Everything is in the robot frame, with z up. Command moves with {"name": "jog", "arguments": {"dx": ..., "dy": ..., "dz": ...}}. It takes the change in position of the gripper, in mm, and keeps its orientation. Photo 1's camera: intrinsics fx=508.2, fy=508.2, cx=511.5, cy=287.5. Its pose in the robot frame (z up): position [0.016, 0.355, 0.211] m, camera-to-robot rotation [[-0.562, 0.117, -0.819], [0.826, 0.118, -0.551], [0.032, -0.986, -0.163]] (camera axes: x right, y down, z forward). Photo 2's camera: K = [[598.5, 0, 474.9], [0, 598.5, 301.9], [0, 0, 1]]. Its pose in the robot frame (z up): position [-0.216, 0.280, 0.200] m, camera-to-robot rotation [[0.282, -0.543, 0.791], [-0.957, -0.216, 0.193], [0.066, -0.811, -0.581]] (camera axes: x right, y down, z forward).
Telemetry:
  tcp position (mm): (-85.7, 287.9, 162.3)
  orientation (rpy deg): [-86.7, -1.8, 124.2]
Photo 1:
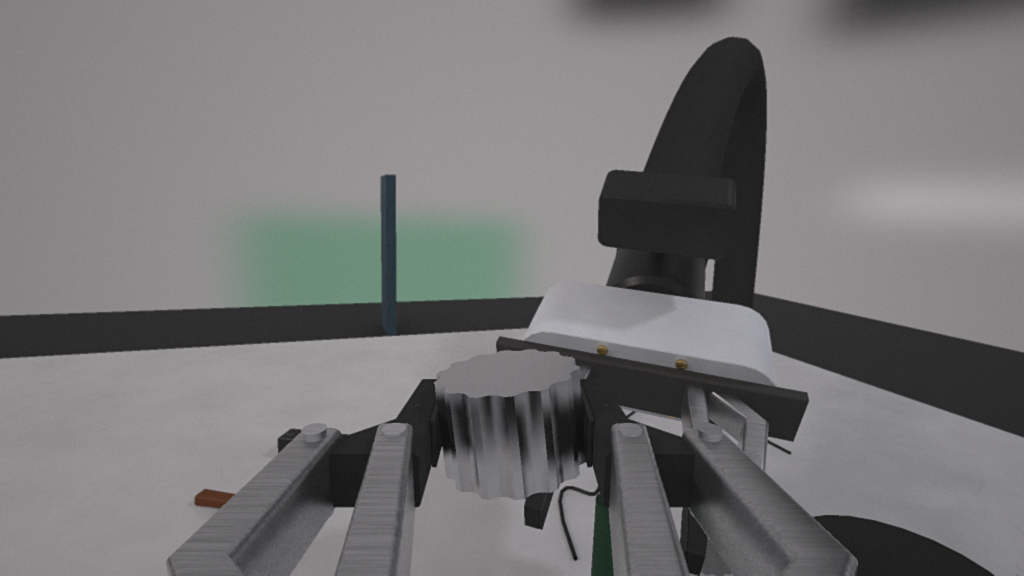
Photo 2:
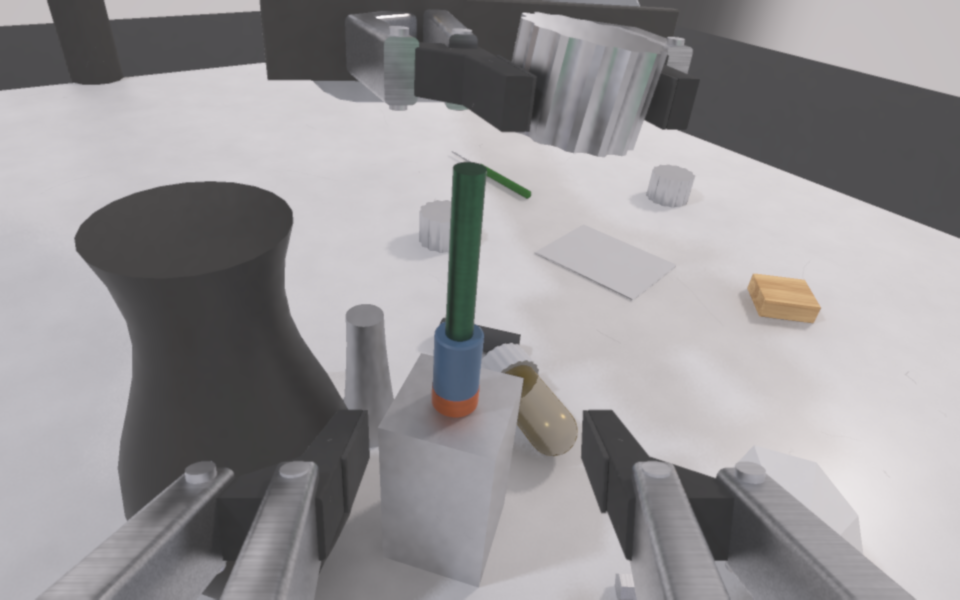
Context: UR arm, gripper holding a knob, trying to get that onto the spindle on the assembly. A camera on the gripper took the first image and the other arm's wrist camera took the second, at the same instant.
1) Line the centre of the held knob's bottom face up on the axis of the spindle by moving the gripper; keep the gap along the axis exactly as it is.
{"name": "jog", "arguments": {"dx": -11.8, "dy": 19.7, "dz": 0.0}}
